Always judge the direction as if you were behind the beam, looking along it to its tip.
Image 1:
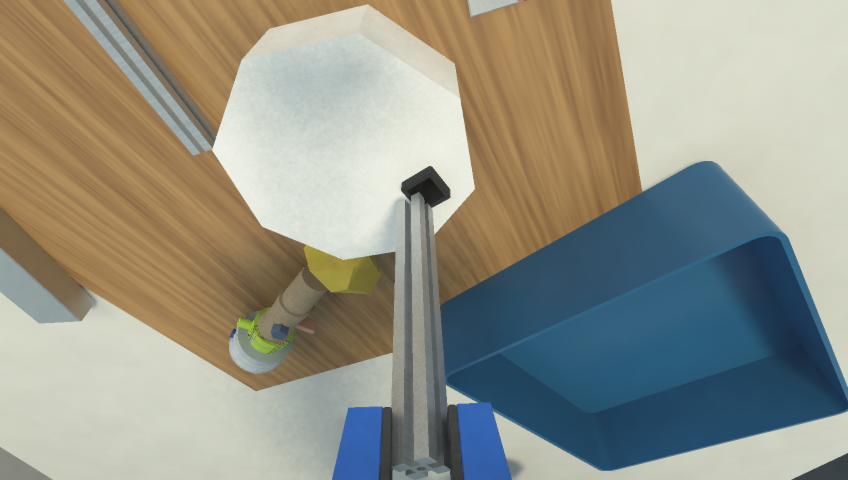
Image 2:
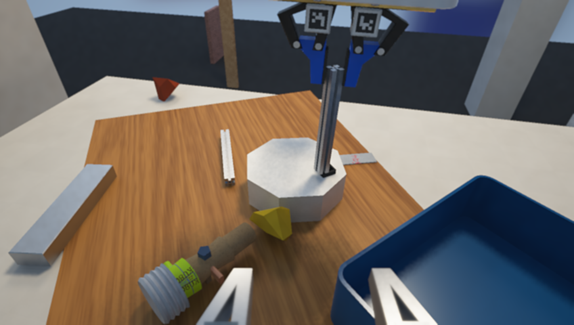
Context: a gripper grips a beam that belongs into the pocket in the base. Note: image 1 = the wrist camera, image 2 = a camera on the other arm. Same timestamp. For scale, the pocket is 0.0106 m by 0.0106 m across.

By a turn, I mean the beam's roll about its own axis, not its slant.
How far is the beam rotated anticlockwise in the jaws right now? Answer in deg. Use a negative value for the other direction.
+31
